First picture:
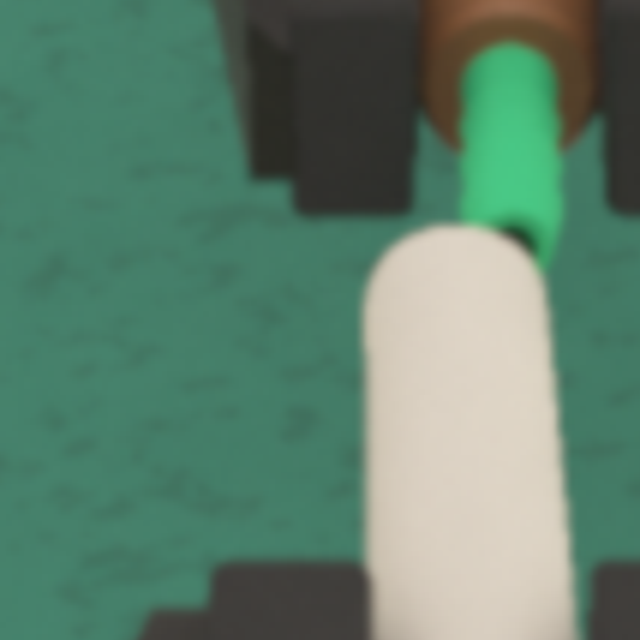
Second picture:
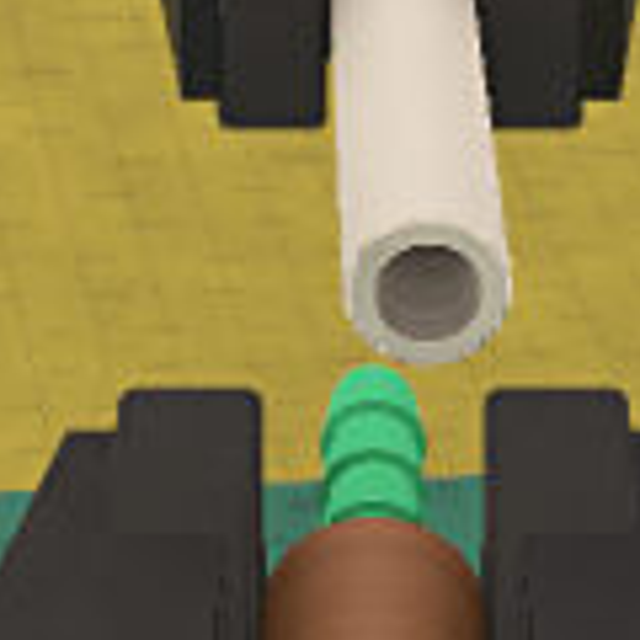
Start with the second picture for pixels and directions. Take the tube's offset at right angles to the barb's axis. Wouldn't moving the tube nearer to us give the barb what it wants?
No
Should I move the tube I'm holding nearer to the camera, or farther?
I should move it farther.
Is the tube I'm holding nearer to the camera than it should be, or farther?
It's nearer than it should be.
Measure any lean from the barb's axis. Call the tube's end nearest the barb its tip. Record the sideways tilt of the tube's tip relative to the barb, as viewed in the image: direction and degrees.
Right, 2°
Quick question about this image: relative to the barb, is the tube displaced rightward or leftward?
It's displaced rightward.
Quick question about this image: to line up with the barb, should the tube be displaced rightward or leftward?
It should be displaced leftward.
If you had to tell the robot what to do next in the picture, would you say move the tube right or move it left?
I'd say move it left.
